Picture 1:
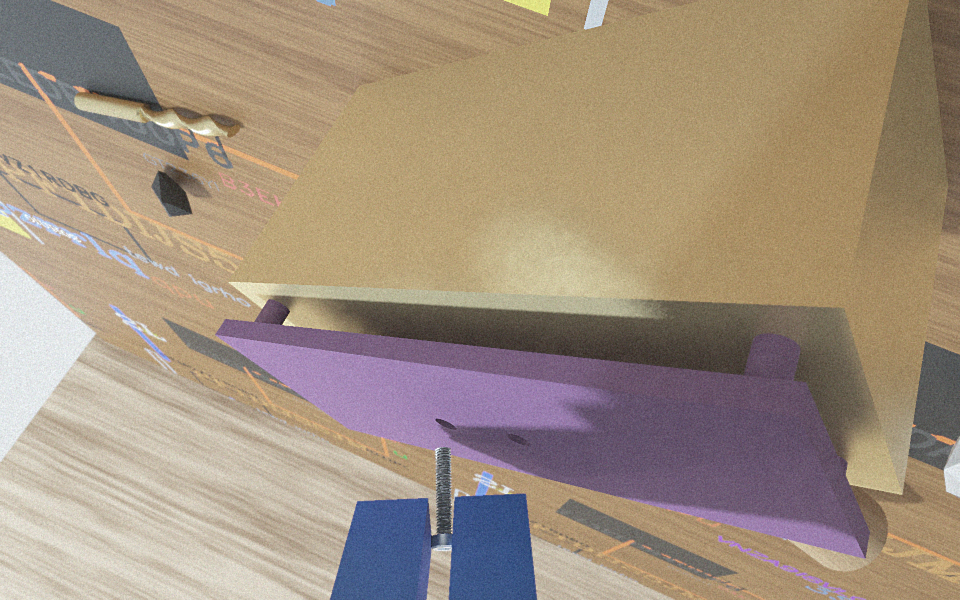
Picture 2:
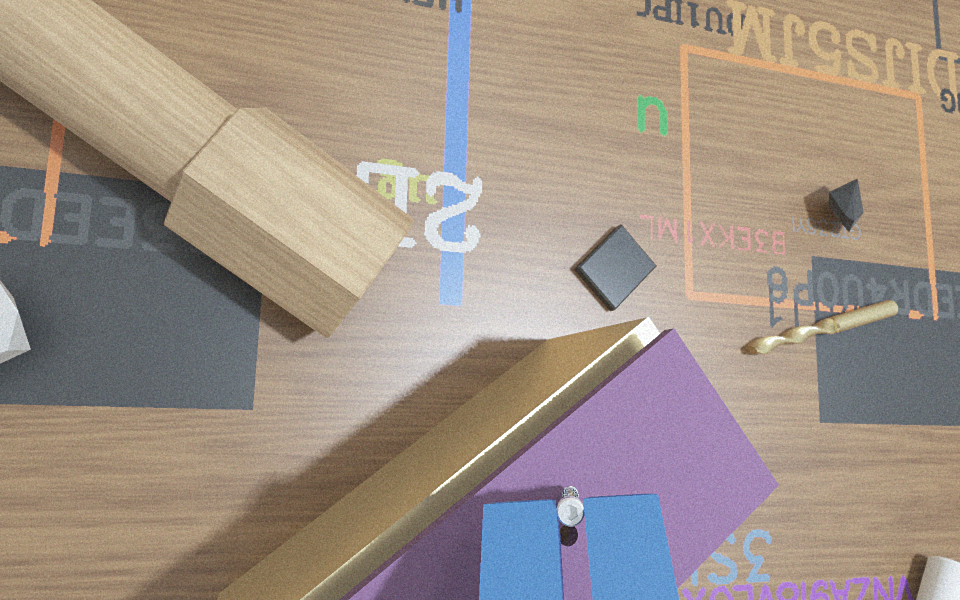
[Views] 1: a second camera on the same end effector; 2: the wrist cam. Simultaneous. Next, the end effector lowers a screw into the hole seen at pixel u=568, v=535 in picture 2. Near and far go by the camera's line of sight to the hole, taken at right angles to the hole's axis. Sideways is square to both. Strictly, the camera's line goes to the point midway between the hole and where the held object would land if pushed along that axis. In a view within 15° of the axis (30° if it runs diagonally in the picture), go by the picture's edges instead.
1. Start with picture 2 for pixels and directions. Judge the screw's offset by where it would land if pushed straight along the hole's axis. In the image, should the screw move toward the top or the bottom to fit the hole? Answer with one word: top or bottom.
bottom
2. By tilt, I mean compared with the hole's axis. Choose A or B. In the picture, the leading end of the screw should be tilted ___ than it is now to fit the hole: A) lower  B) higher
A
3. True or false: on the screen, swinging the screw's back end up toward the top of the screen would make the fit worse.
False
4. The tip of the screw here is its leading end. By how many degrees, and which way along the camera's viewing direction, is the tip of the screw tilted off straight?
23° away from the camera
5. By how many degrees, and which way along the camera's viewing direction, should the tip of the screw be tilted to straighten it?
23° toward the camera
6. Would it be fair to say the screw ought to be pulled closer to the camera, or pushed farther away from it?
pushed
